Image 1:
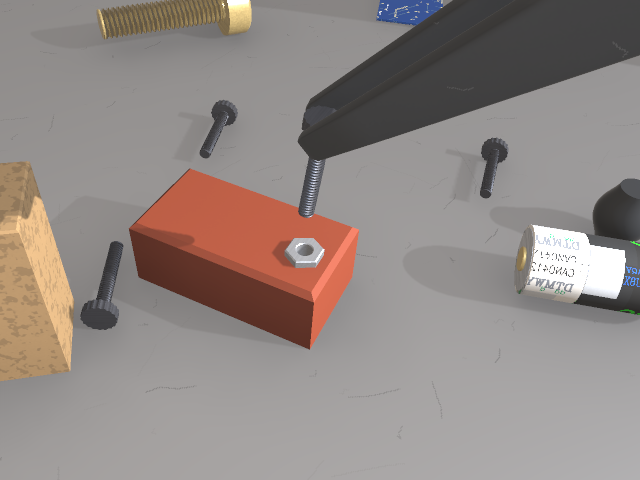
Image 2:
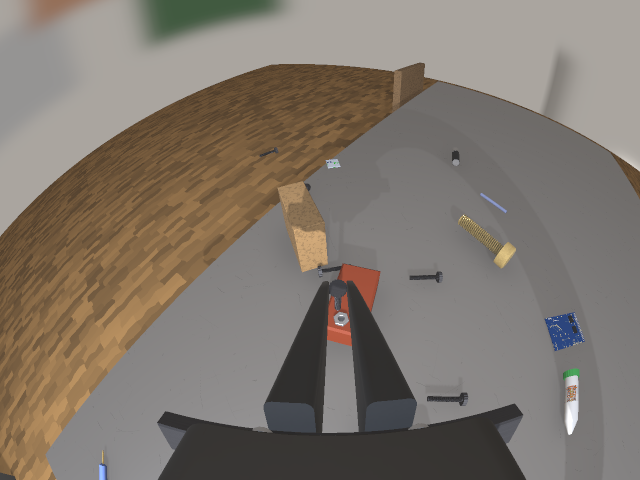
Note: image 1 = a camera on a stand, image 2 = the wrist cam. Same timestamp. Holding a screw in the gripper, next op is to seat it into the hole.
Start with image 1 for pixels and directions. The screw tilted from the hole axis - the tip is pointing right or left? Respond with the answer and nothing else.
left

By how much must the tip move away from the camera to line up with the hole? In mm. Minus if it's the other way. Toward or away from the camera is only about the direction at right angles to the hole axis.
+2.6

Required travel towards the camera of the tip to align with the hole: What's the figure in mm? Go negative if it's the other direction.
-2.6
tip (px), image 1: (305, 212)
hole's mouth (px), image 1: (304, 249)
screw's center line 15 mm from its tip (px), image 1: (313, 174)
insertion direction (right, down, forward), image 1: [-0.06, 0.71, 0.70]
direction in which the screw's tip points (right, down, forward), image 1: [-0.17, 0.70, 0.70]
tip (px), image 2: (337, 307)
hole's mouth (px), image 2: (341, 318)
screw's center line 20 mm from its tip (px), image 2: (337, 296)
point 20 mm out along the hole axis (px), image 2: (341, 306)
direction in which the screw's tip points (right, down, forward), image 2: [0.05, 0.58, 0.81]
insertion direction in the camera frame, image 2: [0.06, 0.66, 0.75]
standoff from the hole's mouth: 18.5 mm
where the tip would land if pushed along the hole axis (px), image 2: (338, 318)
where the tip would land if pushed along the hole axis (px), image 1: (303, 254)
